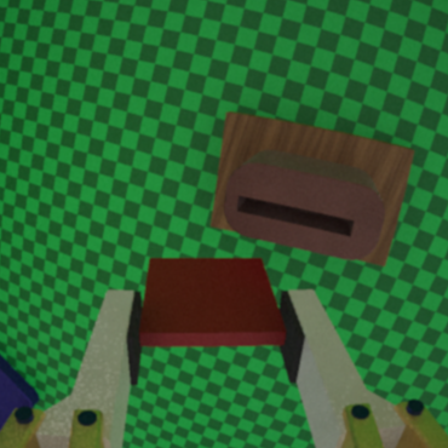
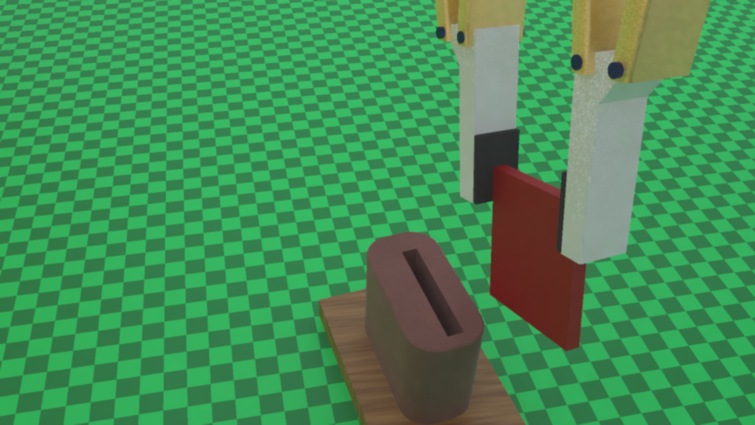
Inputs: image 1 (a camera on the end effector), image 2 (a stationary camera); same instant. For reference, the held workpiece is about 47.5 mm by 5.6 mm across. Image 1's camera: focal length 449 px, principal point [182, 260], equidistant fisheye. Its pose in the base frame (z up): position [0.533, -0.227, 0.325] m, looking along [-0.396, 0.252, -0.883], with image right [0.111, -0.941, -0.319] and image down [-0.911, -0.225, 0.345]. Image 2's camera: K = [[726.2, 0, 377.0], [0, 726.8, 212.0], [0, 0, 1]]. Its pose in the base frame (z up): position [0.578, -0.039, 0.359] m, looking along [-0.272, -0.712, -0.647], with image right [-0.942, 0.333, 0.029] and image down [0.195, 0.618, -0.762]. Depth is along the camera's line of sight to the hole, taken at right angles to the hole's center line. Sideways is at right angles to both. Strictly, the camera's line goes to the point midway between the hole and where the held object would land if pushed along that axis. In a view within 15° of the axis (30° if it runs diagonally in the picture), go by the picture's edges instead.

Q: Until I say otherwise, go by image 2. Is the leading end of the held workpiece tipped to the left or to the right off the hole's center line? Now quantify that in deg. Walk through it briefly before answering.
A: Leading end at [531, 319]
50 mm back along its center line: [538, 193]
If it were straight, that would be at [556, 218]
The difference has a component of 19.3 px to the left
At about 3.01 px/mm, that's 19.3 / 3.01 = 6.4 mm
Its tail end leans asin(6.4 / 50) = 7° that way, so its leading end points to the right
Answer: Right, 7°
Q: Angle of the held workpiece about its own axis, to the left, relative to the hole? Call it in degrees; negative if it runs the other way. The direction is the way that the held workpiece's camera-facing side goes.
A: -6
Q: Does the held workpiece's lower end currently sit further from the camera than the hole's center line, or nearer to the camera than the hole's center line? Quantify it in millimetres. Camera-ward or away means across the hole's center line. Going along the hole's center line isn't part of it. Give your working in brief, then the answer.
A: Image 2: leading end at [531, 319], hole at [431, 289]
Image 1: leading end at [205, 263], hole at [294, 215]
Let g be the gap along the axis, d the offset away from image 2's camera, and s the offset to the right in image 2
s ≈ 39.8 mm
In image 2 it looks -6.6 mm out along the axis: 0.69 g + 0.72 d - 0.07 s = -6.6
In image 1 it looks -29.1 mm across the axis (right is positive): 0.9 d - 0.44 s = -29.1
Solving: g = 7.9 mm, d = -12.9 mm
Answer: Nearer, 12.9 mm
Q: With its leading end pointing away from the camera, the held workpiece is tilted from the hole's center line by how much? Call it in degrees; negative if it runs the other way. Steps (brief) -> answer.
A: If it were straight, the held workpiece would be seen about 43° from end-on
It's seen about 61° from end-on
Its tail end leans 61 - 43 = 18° further from the camera, so its leading end points nearer to the camera
Answer: -18
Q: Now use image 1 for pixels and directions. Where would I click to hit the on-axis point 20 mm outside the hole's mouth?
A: [290, 229]
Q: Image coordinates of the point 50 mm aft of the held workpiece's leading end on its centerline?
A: [212, 333]
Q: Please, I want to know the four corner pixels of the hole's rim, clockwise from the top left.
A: [238, 195], [354, 220], [350, 236], [236, 211]
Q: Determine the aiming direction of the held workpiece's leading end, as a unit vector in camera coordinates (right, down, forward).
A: [0.00, -0.45, 0.89]
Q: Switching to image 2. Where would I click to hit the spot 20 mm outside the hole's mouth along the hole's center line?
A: [435, 253]
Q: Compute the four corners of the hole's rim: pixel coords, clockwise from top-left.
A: [401, 251], [416, 248], [464, 332], [447, 336]
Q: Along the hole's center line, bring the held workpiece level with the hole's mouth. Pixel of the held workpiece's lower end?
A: [527, 333]
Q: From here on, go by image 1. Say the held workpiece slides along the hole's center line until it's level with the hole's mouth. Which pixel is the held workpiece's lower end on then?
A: [210, 257]
